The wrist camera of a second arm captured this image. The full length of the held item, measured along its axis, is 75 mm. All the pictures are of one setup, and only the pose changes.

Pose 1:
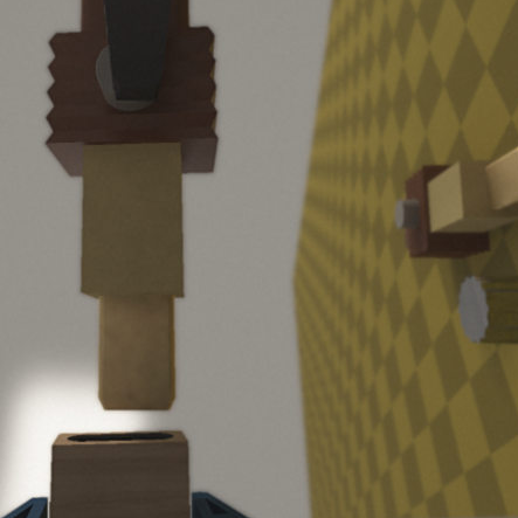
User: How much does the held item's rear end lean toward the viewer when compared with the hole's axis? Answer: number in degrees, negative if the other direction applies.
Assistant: 0
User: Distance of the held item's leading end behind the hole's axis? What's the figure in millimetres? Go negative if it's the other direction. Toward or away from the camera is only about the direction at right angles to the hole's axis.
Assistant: 7.8
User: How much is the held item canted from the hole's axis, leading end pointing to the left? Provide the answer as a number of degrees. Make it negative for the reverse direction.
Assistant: 0
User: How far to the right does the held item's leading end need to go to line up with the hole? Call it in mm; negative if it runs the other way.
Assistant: -2.5
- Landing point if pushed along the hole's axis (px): (136,427)

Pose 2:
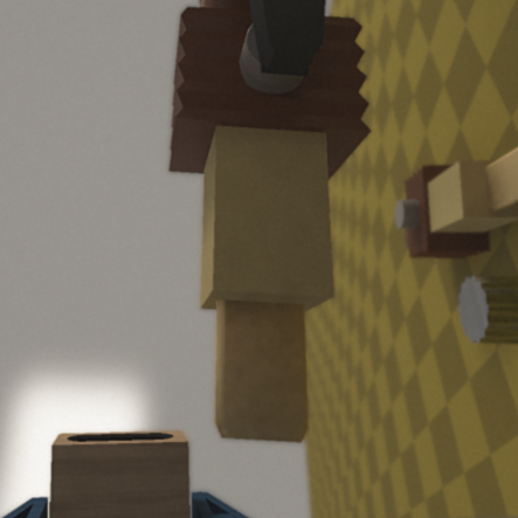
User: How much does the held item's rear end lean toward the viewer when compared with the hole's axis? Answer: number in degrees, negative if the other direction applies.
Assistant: -7
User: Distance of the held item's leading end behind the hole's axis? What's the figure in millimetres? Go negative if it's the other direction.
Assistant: -5.4
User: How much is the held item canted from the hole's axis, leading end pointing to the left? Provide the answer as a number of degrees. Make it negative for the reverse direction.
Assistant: 3
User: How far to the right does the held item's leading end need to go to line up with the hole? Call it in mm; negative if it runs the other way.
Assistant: -19.6
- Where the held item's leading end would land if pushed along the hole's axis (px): (261,445)

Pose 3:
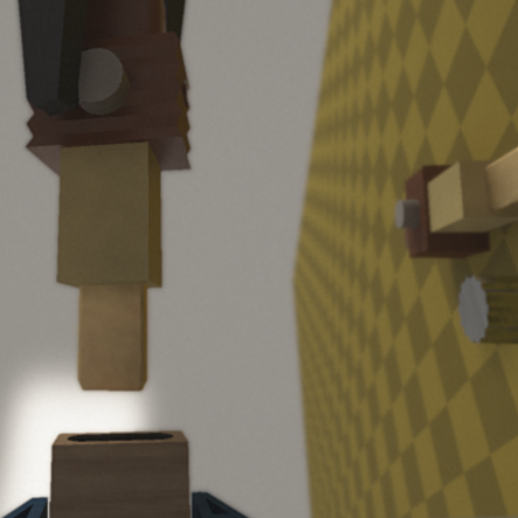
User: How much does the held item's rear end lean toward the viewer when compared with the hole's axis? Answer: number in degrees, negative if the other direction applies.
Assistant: 0
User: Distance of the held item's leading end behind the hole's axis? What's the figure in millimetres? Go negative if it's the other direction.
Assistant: 14.6
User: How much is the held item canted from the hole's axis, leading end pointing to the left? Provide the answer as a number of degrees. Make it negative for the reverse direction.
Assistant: 0
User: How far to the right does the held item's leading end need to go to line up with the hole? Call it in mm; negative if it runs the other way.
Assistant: 1.4
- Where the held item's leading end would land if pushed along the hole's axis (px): (112,420)

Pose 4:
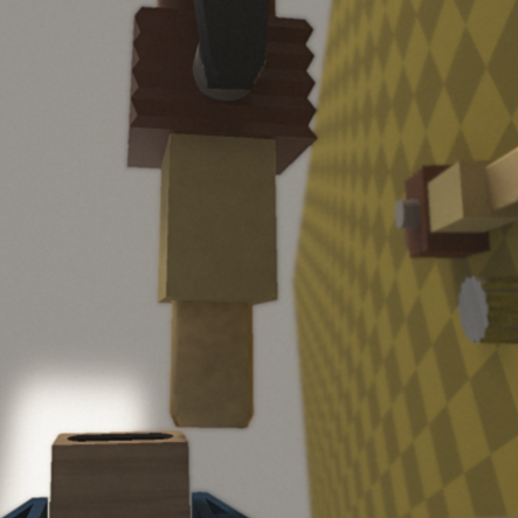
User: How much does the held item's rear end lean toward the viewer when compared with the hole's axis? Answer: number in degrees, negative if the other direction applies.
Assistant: 0
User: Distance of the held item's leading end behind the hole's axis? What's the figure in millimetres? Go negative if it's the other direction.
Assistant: 1.2
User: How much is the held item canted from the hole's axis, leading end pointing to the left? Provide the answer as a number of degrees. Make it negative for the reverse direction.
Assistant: 2
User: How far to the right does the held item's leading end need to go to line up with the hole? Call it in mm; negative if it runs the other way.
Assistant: -13.4
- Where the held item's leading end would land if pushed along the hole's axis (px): (211,434)
